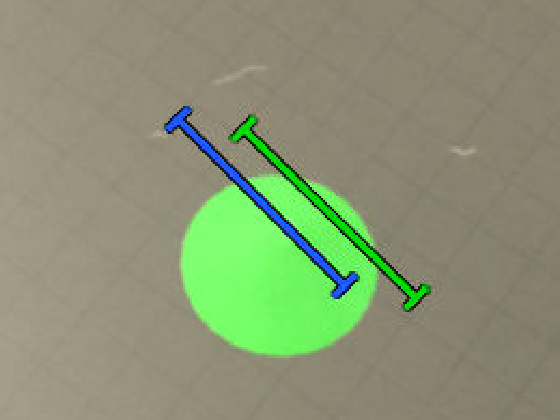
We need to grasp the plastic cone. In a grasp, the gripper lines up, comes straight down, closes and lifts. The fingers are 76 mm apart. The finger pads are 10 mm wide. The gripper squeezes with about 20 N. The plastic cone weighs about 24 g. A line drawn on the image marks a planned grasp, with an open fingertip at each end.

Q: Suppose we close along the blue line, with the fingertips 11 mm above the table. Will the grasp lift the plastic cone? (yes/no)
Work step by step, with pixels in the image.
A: Open fingertips: [178, 119] and [344, 285]
Way in: clear.
The fingers overlap it by 13 mm from their tips.
They meet a corner or a slope.
That's too steep for friction to hold.
Answer: no
